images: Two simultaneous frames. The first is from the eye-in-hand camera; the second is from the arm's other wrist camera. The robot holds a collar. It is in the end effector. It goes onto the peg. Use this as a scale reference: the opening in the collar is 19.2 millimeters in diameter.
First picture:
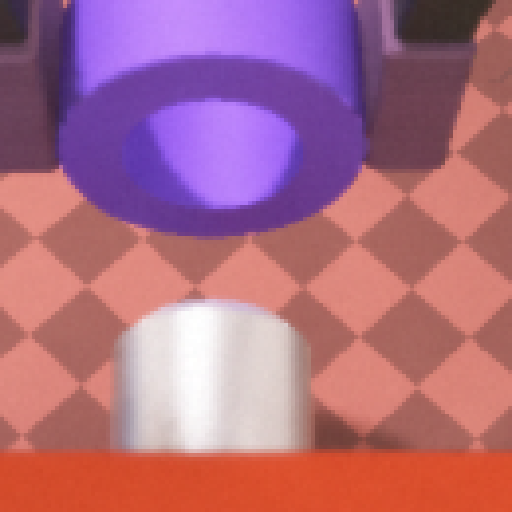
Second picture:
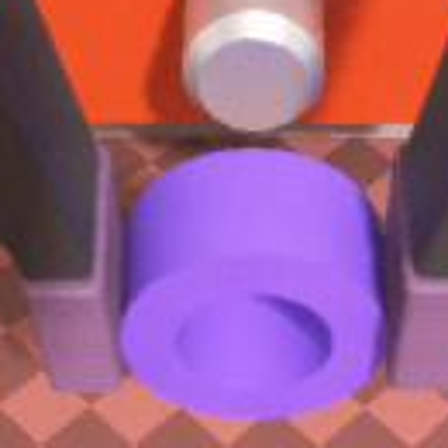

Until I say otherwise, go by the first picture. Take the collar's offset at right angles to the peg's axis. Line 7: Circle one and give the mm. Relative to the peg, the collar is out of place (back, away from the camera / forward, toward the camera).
Back, away from the camera, 4.1 mm
